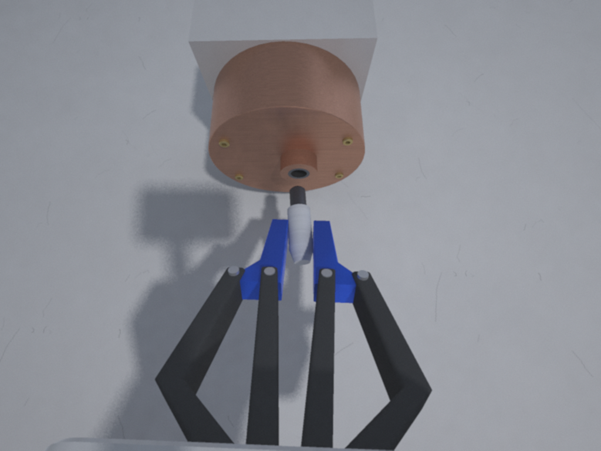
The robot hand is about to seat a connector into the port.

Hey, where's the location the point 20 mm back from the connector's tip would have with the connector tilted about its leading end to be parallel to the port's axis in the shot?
(297, 220)
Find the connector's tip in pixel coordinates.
(297, 188)
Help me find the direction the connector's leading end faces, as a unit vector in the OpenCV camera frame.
[-0.06, -0.90, 0.43]
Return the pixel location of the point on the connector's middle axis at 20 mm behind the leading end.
(299, 219)
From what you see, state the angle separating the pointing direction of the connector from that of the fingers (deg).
30.7
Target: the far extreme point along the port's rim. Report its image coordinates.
(298, 177)
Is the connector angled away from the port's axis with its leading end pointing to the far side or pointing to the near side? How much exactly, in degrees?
7.0° to the far side
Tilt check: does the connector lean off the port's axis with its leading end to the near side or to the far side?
far side
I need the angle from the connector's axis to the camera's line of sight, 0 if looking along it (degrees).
57.5
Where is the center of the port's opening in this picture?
(298, 173)
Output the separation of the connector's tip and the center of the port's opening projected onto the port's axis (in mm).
10.5
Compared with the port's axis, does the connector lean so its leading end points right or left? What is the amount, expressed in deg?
2.8° left
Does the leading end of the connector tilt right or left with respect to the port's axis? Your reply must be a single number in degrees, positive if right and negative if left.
-2.8
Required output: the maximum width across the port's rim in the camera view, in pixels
16
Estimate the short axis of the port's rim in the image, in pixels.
8
